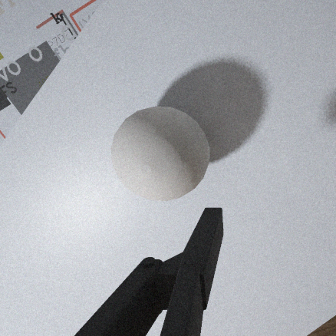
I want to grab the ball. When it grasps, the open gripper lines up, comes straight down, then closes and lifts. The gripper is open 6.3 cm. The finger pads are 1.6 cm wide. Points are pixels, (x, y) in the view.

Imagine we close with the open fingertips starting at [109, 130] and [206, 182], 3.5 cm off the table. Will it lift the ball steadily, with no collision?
Yes.
